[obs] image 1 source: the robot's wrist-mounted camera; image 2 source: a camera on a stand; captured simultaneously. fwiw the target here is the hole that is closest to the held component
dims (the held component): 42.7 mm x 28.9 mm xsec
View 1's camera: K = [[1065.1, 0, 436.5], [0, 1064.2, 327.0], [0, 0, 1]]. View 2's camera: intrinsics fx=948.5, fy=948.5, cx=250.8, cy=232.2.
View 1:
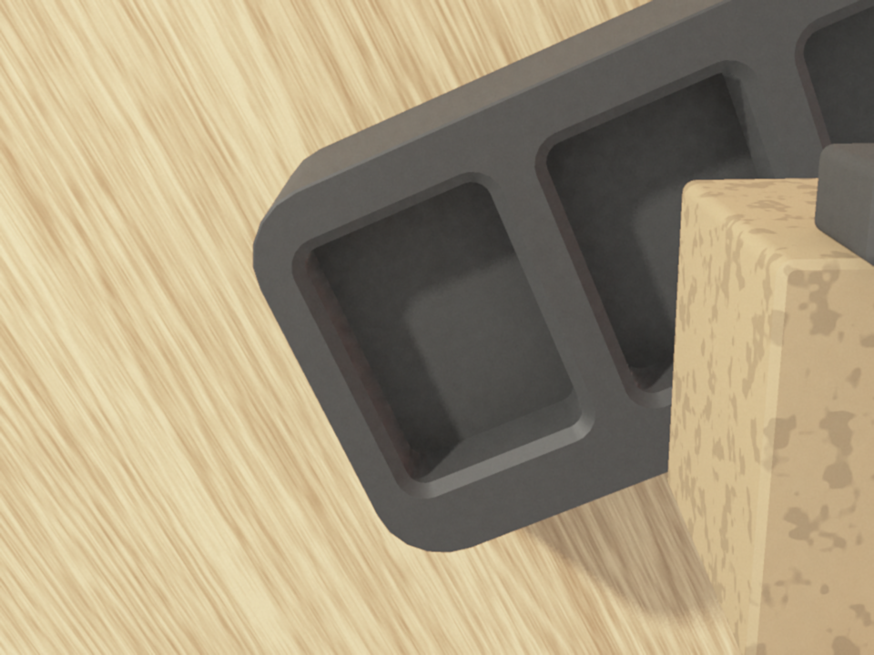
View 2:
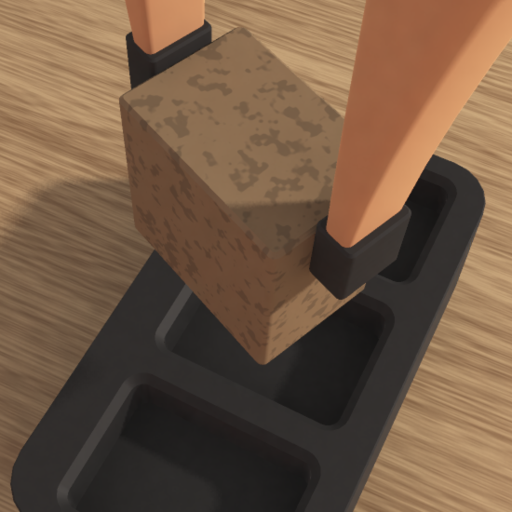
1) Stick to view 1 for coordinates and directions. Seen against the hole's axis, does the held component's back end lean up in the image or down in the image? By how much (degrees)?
2° up

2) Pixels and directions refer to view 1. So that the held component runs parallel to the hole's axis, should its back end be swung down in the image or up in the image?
down

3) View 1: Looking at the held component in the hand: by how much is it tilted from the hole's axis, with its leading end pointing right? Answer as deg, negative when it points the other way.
+1

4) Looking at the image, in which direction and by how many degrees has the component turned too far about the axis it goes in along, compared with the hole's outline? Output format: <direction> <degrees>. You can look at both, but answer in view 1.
clockwise 23

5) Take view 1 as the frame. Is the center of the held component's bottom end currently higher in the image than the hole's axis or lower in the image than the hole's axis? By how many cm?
0.41 cm lower

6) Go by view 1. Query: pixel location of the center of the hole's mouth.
(689, 243)

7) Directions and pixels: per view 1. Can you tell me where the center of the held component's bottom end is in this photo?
(784, 339)

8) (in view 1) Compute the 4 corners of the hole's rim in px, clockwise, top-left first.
(541, 152), (740, 66), (829, 330), (643, 403)

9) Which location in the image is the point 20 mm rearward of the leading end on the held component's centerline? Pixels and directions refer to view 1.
(835, 393)

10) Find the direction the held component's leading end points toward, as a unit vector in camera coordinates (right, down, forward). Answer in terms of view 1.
[0.02, -0.30, 0.95]

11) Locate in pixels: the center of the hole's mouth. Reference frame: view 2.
(275, 327)

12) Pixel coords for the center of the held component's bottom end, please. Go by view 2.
(247, 256)

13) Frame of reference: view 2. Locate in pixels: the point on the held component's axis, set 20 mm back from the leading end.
(251, 204)

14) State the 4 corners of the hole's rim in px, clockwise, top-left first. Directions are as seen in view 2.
(222, 239), (390, 313), (335, 427), (158, 342)

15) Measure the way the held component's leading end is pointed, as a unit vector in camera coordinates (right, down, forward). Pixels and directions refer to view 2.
[-0.04, 0.52, 0.85]

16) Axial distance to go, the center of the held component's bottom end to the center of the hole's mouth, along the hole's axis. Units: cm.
3.37 cm

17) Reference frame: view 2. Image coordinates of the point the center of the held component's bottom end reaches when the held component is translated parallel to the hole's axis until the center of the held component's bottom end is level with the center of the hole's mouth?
(248, 328)

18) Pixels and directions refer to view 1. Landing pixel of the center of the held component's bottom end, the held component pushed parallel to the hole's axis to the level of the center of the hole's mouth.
(719, 268)

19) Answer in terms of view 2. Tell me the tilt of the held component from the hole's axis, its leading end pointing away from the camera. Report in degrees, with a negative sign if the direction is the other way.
0

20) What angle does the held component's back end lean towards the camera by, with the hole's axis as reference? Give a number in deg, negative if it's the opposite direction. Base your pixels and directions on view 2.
0

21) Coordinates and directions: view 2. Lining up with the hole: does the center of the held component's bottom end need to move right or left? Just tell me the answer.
right
